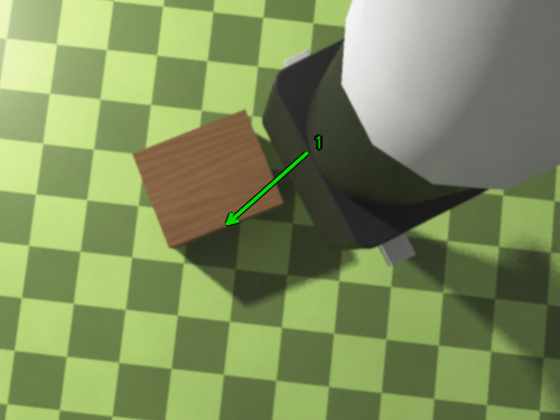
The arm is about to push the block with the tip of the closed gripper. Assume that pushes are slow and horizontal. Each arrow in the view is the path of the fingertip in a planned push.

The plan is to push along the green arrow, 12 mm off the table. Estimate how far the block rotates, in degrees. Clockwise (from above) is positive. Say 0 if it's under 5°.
29
